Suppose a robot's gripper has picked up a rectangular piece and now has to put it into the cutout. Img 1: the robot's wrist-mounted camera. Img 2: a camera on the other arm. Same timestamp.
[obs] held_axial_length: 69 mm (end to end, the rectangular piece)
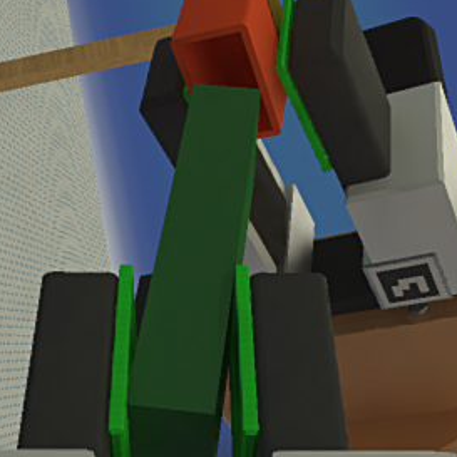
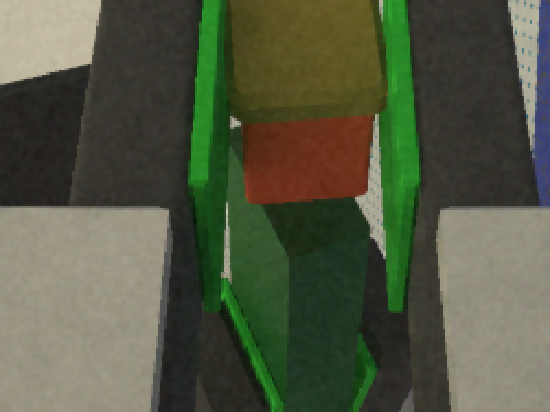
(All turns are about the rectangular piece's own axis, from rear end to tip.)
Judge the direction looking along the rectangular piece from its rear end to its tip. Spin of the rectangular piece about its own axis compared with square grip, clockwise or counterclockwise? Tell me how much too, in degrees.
0°
